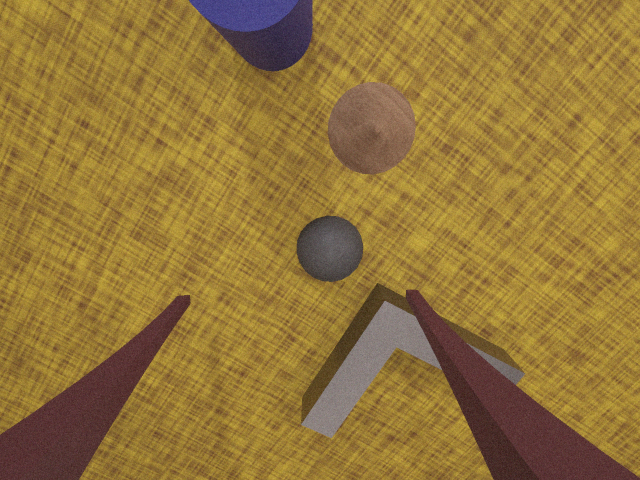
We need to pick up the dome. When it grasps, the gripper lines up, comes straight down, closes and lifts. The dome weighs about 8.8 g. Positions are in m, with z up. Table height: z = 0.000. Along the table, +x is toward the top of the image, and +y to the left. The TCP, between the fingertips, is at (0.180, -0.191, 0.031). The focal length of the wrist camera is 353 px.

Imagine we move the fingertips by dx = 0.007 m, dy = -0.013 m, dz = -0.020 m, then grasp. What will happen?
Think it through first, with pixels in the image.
Open fingertips: (225, 270) and (421, 265)
Their height above the table: 0.011 m
Way in: clear.
The fingers overlap it by 0.008 m from their tips.
They meet a corner or a slope.
That's too steep for friction to hold.
Answer: It slips out of the fingers as they lift.

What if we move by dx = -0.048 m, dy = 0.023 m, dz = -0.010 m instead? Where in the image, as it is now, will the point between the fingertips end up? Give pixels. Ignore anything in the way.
(259, 366)

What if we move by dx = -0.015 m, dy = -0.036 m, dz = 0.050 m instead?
(389, 391)
